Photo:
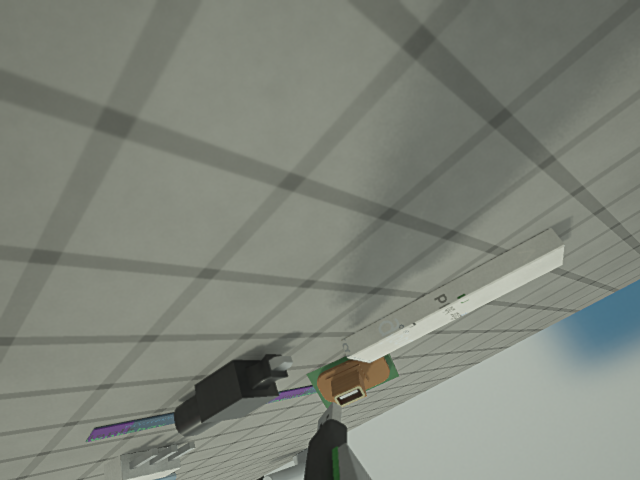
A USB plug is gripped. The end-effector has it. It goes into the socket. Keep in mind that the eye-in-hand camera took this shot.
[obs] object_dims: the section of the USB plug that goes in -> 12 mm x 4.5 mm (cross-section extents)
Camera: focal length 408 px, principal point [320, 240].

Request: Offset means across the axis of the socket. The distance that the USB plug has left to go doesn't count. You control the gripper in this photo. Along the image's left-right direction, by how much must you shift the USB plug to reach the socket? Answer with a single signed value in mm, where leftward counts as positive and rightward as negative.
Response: -9.9 mm

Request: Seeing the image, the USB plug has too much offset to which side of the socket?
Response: The left

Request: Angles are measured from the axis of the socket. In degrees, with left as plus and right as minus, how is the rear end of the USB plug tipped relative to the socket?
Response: +7°

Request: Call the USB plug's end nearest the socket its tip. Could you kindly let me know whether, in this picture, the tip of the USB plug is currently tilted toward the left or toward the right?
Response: The tip is tilted toward the right.

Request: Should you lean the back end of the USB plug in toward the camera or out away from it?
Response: toward

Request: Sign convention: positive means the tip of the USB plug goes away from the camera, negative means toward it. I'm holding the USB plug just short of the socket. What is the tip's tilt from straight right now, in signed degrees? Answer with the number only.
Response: -3

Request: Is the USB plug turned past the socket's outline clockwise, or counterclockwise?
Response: counterclockwise

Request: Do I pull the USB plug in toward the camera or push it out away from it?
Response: Push it out away from the camera, 17.5 mm.
